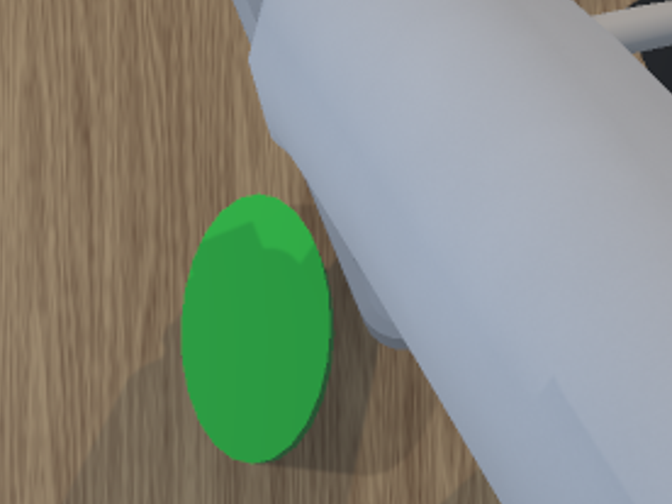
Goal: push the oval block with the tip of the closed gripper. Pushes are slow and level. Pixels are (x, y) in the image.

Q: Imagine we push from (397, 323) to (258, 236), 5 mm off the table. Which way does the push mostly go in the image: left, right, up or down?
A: left

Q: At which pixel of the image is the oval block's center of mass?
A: (259, 330)

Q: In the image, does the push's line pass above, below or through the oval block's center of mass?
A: Above it

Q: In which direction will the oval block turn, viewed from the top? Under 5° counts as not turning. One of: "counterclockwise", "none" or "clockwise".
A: counterclockwise
